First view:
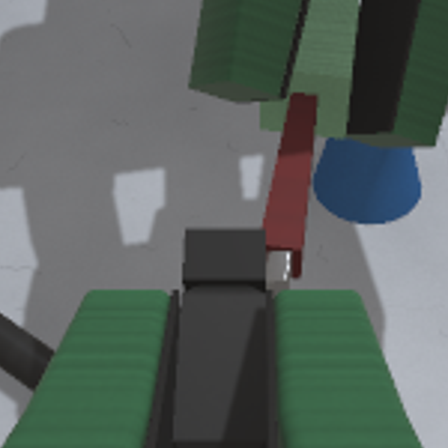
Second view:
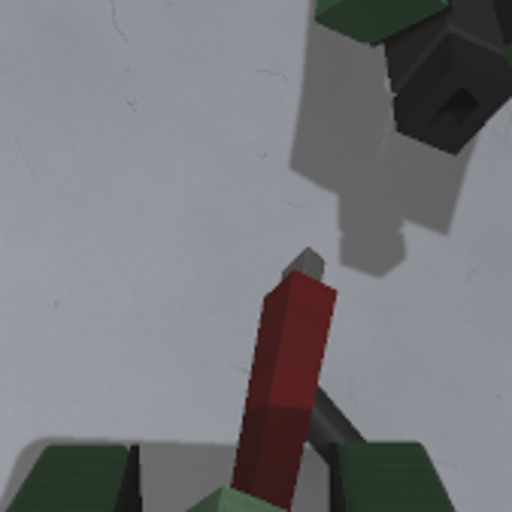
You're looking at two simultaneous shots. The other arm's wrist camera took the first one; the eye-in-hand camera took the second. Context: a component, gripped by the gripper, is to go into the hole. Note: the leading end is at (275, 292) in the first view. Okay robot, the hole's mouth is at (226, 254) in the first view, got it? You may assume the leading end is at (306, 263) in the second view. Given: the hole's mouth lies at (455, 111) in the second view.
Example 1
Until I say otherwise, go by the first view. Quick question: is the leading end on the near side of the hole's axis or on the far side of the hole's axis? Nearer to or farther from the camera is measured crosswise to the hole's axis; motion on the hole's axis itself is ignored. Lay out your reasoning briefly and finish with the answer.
The first view: leading end at (275, 292), hole at (226, 254)
The second view: leading end at (306, 263), hole at (455, 111)
Let g be the gap along the axis, d the offset away from the first view's camera, and s the offset to the right in the first view
s ≈ 6.3 mm
In the first view it looks -5.1 mm out along the axis: 0.89 g - 0.45 d + 0.01 s = -5.1
In the second view it looks 15.3 mm out along the axis: 0.68 g + 0.52 d - 0.52 s = 15.3
Solving: g = 7.4 mm, d = 26.1 mm
Final answer: far side
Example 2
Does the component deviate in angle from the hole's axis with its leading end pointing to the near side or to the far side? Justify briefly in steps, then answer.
Leading end at (275, 292)
50 mm back along its center line: (312, 48)
If it were straight, that would be at (272, 26)
The difference has a component of 18.4 px to the far side
At about 3.56 px/mm, that's 18.4 / 3.56 = 5.2 mm
Its tail end leans asin(5.2 / 50) = 6° that way, so its leading end points to the near side
Final answer: near side
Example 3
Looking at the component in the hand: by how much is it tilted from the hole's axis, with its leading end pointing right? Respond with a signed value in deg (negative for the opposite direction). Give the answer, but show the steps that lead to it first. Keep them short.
Leading end at (275, 292)
50 mm back along its center line: (312, 48)
If it were straight, that would be at (272, 26)
The difference has a component of 41.5 px right
At about 5.55 px/mm, that's 41.5 / 5.55 = 7.5 mm
Its tail end leans asin(7.5 / 50) = 9° that way, so its leading end points left
Final answer: -9
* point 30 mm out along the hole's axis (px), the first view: (231, 53)
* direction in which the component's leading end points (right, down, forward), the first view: [-0.15, 0.68, -0.72]
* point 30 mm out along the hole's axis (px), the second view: (498, 314)
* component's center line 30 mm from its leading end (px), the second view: (264, 478)
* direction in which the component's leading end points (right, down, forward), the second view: [0.16, -0.73, 0.67]
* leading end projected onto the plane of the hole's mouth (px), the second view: (304, 222)
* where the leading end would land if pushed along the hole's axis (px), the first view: (275, 341)
